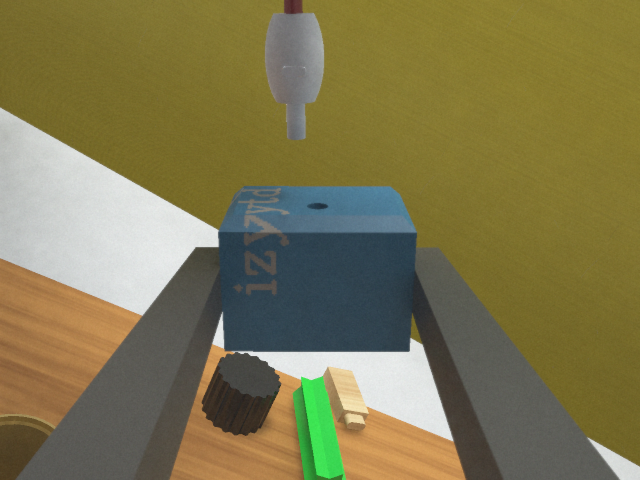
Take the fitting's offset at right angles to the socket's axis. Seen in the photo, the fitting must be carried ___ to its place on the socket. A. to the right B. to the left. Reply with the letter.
A

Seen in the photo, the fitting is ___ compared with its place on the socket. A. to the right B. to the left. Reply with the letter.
B

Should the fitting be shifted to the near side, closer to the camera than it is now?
Yes

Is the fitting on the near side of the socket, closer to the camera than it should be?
No

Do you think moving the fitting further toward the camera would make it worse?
No
